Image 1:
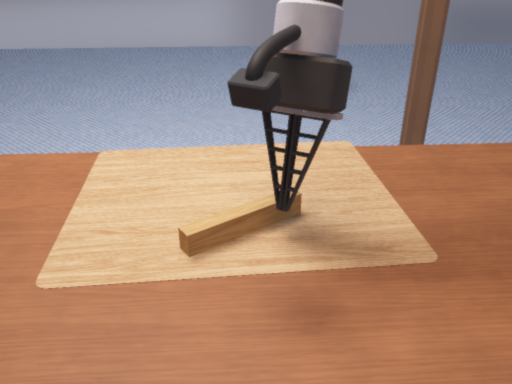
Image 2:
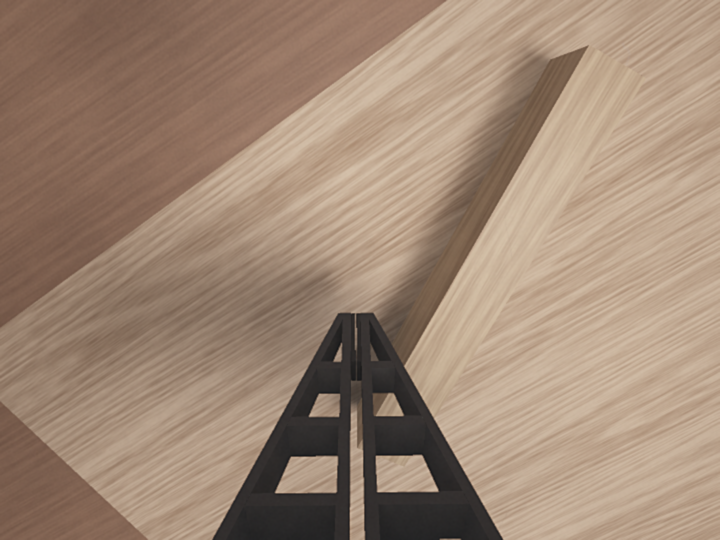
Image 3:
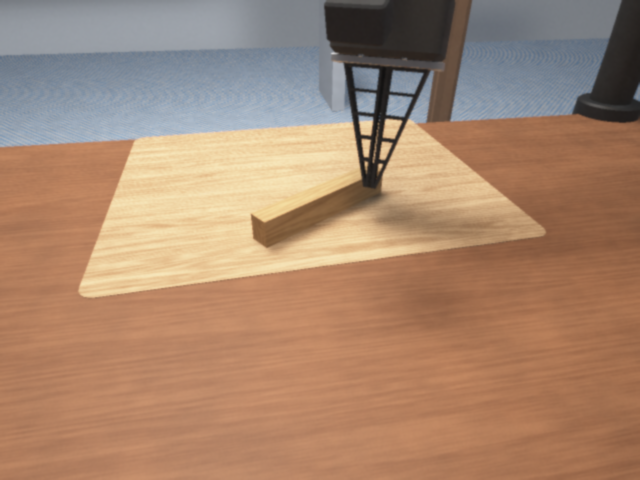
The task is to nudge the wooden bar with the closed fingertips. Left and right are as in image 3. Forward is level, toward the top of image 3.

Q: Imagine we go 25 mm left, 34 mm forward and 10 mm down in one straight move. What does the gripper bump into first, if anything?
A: The wooden bar
